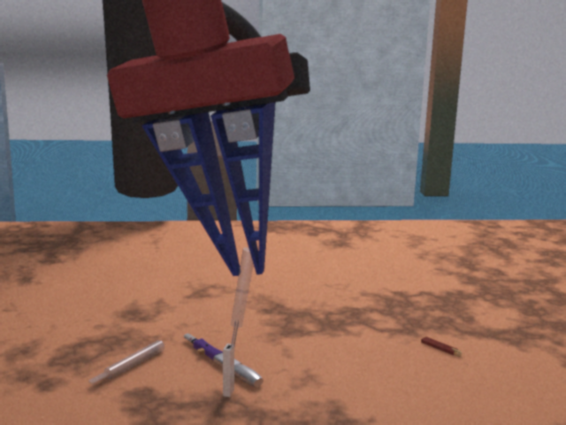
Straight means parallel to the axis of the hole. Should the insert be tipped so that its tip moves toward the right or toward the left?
Its tip should move toward the right.

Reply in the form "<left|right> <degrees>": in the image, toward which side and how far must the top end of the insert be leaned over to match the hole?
left 9

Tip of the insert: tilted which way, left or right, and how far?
9° to the left

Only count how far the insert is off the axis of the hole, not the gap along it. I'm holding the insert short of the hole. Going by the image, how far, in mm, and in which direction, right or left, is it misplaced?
2.4 mm, right

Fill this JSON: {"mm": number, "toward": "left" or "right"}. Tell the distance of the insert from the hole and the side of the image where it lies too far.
{"mm": 2.4, "toward": "right"}

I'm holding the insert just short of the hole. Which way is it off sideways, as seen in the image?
Right.

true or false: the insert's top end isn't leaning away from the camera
false

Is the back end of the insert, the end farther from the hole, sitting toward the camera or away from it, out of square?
Away from it

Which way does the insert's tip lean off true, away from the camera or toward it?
Toward
